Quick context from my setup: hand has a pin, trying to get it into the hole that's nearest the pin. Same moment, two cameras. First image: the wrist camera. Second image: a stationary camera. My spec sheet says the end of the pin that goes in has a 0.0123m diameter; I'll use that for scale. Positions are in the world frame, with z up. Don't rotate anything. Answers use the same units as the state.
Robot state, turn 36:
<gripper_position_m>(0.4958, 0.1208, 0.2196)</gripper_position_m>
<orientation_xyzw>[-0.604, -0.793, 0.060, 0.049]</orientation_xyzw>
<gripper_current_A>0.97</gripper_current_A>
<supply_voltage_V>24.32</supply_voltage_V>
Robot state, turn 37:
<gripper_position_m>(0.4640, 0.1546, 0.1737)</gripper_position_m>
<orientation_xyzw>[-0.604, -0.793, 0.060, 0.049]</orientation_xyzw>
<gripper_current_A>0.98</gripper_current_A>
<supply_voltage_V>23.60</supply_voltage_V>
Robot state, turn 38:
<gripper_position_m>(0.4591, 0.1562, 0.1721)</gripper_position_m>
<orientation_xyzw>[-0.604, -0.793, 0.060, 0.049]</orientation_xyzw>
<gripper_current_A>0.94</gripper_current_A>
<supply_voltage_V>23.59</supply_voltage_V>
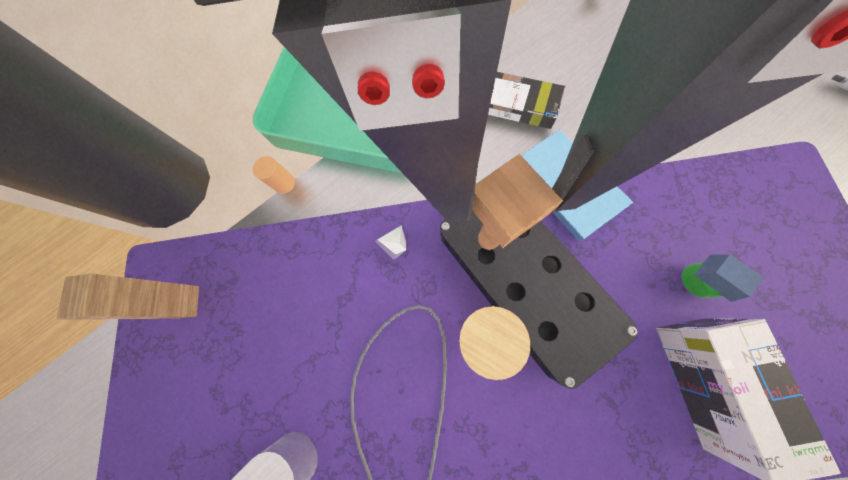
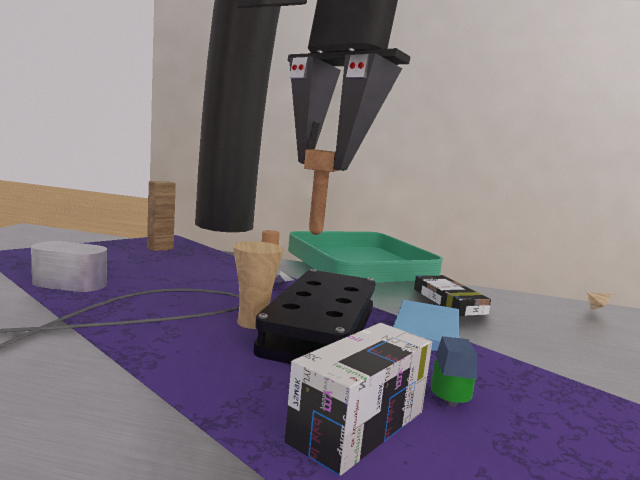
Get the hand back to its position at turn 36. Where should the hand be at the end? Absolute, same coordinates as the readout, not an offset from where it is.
(0.4958, 0.1208, 0.2196)
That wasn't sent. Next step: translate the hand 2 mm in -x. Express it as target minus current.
(-0.0020, 0.0000, 0.0000)
